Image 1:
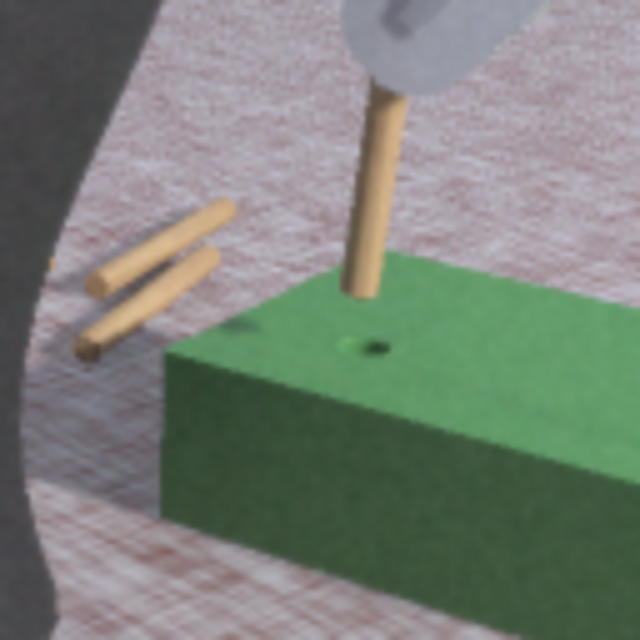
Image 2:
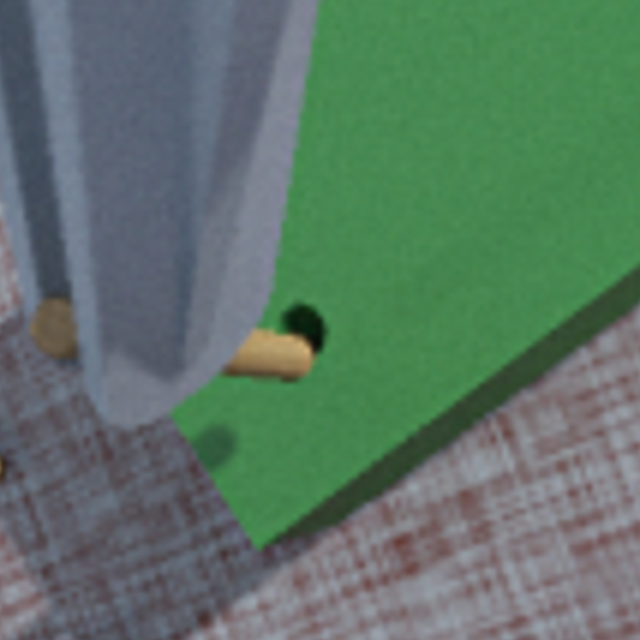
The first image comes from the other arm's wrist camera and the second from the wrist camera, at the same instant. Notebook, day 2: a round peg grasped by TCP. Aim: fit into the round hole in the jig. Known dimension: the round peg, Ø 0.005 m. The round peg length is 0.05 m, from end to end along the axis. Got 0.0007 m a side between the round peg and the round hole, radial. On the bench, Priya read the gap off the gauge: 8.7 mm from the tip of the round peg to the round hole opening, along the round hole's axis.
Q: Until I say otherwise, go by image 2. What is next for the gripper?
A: Tilt the round peg's back end 5° toward the bottom of the picture and 4° away from the viewer, pivoting on its tip. Shift the round peg 0.0028 m toward the top of the picture and 0.0032 m away from the viewer. Then slide it straight in.
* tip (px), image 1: (357, 292)
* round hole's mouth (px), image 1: (364, 346)
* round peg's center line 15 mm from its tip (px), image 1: (374, 181)
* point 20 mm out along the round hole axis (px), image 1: (371, 198)
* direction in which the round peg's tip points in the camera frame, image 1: [-0.14, 0.95, 0.26]
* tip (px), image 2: (292, 359)
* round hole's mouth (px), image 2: (299, 333)
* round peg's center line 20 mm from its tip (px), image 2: (214, 348)
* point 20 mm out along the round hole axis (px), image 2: (216, 337)
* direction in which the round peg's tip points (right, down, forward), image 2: [0.46, -0.05, 0.88]
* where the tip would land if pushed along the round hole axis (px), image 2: (325, 357)
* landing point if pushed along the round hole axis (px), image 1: (355, 357)
